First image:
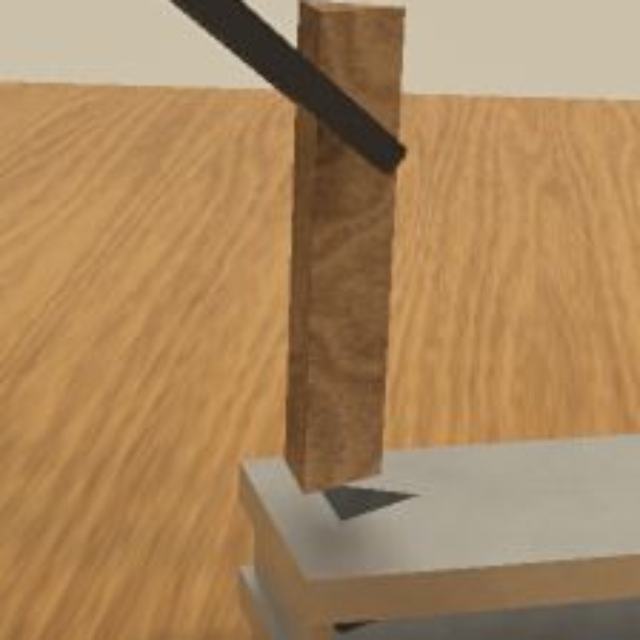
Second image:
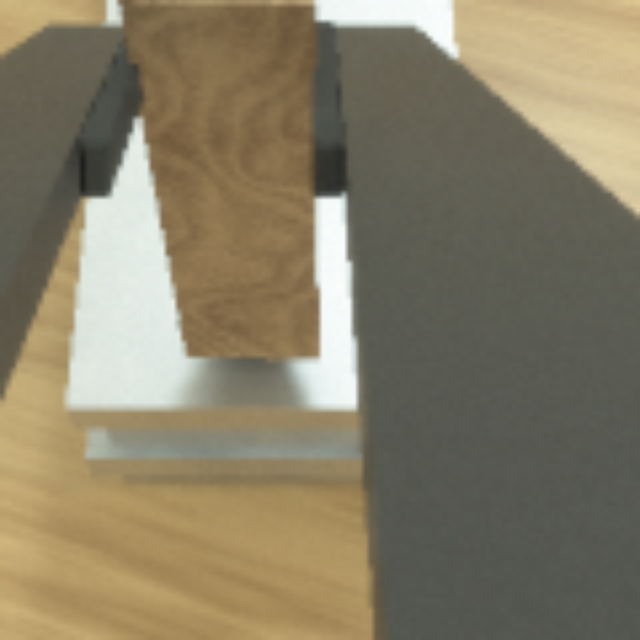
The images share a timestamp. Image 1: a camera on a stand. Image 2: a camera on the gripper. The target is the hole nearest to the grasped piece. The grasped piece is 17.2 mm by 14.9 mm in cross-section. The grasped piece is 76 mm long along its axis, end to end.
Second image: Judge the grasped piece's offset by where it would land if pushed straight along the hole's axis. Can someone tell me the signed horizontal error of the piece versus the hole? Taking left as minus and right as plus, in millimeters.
+1.1 mm
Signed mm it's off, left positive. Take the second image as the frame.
-1.1 mm
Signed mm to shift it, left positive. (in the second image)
1.1 mm
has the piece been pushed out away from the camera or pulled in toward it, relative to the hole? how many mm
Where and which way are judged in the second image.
pulled in toward the camera, 6.8 mm
